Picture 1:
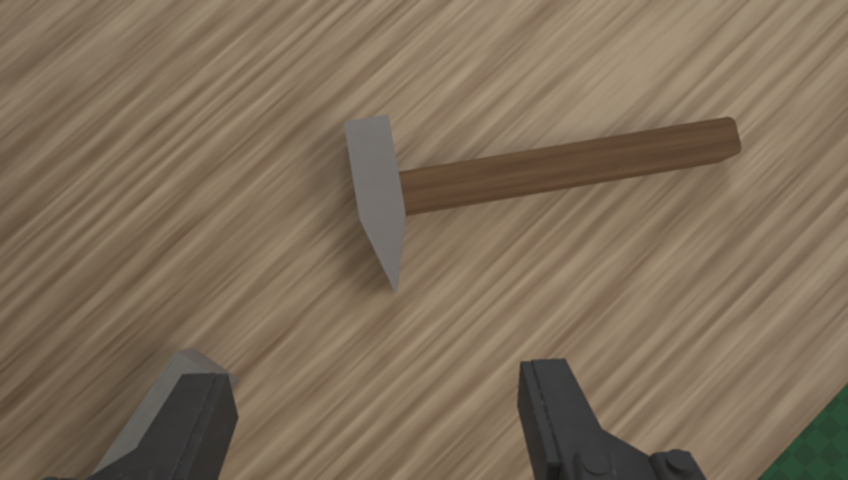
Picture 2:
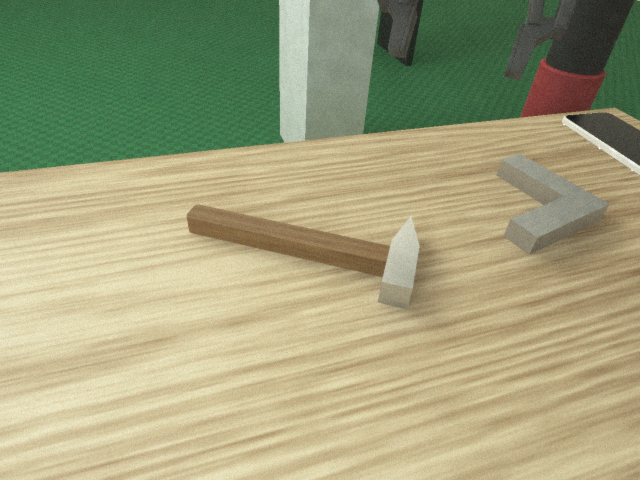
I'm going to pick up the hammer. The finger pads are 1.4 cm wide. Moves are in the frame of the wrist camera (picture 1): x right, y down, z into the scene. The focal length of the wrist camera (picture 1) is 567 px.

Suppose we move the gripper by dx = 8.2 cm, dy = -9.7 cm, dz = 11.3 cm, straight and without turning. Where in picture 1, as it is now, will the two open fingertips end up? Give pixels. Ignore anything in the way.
(513, 97) and (665, 92)

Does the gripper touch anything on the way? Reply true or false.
false

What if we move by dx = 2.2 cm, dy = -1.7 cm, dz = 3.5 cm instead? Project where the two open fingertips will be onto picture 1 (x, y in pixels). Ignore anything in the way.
(348, 303) and (571, 295)

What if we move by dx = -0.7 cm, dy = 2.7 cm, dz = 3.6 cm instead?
(251, 452) and (474, 442)

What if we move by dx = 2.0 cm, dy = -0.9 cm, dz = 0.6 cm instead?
(325, 351) and (597, 340)

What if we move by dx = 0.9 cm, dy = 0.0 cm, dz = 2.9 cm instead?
(300, 366) and (531, 357)
